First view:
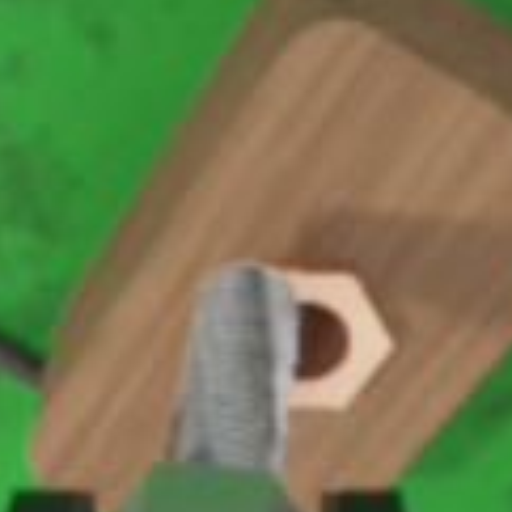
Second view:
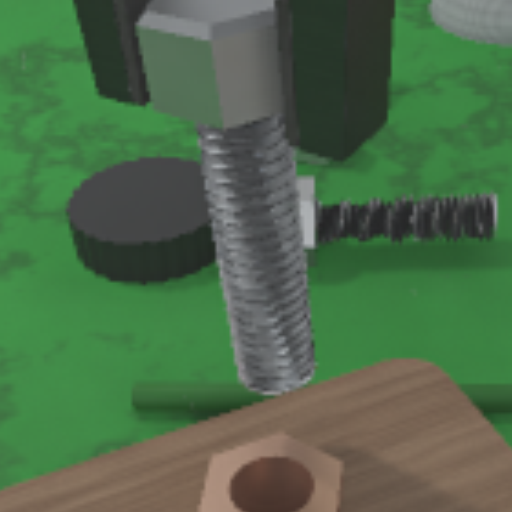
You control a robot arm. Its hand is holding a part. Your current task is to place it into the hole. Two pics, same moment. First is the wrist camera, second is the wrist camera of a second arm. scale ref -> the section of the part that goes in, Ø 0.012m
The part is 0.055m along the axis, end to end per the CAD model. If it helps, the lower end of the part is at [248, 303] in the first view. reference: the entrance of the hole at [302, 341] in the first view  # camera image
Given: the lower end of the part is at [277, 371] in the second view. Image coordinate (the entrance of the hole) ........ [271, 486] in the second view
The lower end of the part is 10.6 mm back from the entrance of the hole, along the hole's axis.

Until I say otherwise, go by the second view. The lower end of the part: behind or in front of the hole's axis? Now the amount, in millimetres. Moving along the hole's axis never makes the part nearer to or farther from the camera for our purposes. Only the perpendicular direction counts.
13.3 mm behind
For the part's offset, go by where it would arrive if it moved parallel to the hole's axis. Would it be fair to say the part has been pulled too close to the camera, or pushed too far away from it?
pushed
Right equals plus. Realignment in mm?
-2.5 mm
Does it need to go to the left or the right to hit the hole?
left
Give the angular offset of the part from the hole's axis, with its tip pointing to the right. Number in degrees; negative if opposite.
2
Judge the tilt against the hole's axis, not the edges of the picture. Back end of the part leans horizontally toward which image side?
Left
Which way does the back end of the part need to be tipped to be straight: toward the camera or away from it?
The back end needs to be tipped toward the camera.
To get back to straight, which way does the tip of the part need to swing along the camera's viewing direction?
Away from the camera
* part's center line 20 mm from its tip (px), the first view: [232, 401]
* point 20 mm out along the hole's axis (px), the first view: [301, 434]
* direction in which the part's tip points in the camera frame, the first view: [0.06, -0.60, 0.80]
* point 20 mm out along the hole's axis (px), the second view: [260, 383]
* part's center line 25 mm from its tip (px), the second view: [256, 223]
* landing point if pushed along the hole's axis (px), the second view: [281, 422]
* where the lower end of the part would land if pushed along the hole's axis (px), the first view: [251, 259]
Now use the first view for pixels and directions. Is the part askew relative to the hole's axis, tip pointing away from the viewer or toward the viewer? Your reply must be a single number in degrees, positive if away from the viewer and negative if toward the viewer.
0
